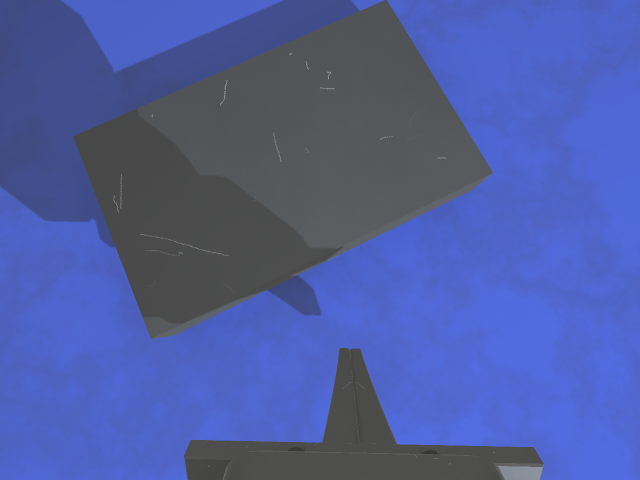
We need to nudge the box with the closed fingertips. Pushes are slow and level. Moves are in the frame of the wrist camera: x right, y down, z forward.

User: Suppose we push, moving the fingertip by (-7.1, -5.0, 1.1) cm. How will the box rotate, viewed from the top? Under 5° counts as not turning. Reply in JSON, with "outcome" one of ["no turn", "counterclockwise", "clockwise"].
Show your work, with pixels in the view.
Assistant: The push goes from (349, 355) to (184, 233).
In the view, it goes mostly left.
The center of mass is at (282, 164). Projected to the push's height, it's at (281, 160).
The push's line passes below the center of mass.
Pushing left, below the center of mass, turns it clockwise.
Answer: {"outcome": "clockwise"}

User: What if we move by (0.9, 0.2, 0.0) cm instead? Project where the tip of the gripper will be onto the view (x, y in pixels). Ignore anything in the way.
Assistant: (370, 361)

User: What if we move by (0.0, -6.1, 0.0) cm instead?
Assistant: (349, 205)
